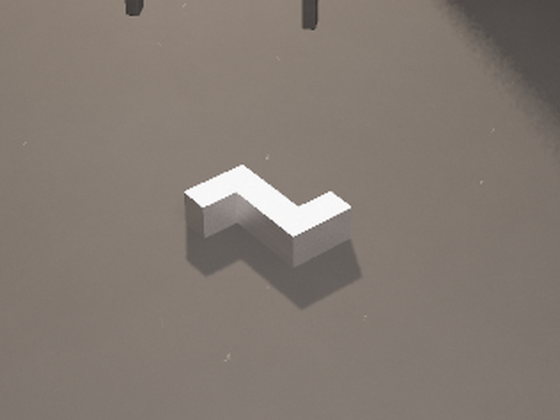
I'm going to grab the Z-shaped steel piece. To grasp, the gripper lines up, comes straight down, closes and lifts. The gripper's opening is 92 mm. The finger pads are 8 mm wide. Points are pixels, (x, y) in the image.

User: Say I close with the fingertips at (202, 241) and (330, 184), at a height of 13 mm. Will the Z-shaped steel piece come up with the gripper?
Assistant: Yes
